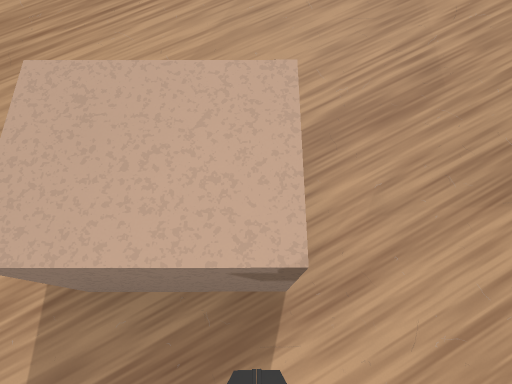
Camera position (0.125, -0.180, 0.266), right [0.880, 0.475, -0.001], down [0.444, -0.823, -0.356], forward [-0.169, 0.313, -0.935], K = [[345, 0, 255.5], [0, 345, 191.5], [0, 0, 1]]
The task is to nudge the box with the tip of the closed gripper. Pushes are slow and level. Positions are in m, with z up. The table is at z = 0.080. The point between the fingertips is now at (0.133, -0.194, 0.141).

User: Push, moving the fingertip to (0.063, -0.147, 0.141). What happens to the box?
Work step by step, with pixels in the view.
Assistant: The push goes from (256, 377) to (157, 167).
In the view, it goes mostly up.
The center of mass is at (176, 194). Projected to the push's height, it's at (164, 176).
The push's line passes through the center of mass.
Pushing up, through the center of mass, slides it with almost no turn.
Answer: It slides along with almost no turn.
